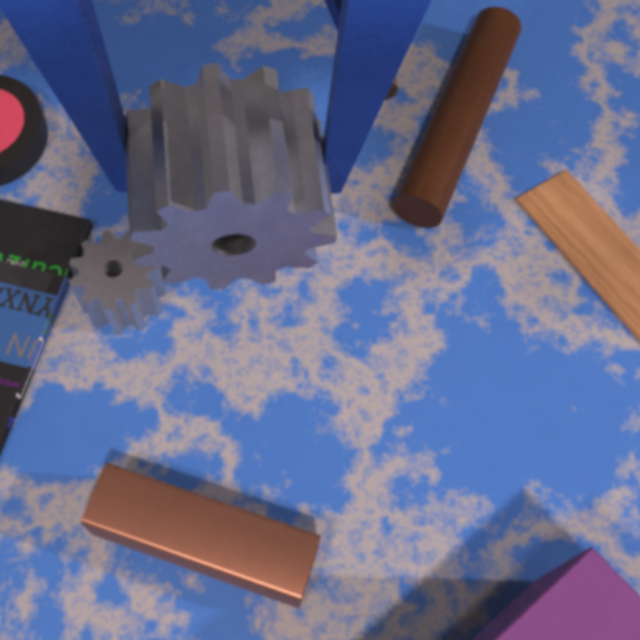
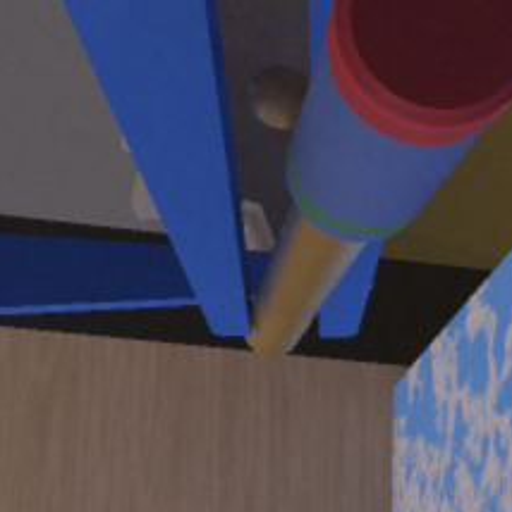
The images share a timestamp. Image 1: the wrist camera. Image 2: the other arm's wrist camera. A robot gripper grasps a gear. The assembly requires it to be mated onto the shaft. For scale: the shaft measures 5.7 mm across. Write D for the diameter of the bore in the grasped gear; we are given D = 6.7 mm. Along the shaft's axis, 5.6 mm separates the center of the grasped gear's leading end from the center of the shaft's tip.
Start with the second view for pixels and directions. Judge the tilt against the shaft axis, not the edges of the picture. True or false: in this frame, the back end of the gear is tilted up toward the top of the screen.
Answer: False
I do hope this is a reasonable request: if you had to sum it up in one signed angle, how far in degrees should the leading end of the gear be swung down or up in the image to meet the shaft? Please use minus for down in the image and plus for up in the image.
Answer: -4°
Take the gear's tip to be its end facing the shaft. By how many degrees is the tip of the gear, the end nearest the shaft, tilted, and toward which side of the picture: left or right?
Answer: 4° to the right
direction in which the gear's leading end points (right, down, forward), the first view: [-0.09, -0.92, 0.38]
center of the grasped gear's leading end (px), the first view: (222, 127)
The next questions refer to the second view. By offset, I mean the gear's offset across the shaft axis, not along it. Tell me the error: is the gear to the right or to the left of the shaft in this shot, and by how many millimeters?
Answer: To the right, 1.4 millimeters
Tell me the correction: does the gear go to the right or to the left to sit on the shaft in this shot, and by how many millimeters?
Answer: To the left, 1.4 millimeters
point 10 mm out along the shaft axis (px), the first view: (384, 146)
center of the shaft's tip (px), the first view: (380, 91)
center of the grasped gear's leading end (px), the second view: (281, 96)
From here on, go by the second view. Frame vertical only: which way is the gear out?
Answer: Toward the top
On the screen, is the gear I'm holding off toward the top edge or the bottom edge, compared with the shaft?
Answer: top
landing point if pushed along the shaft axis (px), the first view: (222, 96)
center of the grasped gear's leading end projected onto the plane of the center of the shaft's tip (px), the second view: (285, 79)
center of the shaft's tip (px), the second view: (272, 328)
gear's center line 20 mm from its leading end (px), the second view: (254, 157)
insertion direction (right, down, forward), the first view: [-0.03, -0.95, 0.32]
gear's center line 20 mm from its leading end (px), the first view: (233, 240)
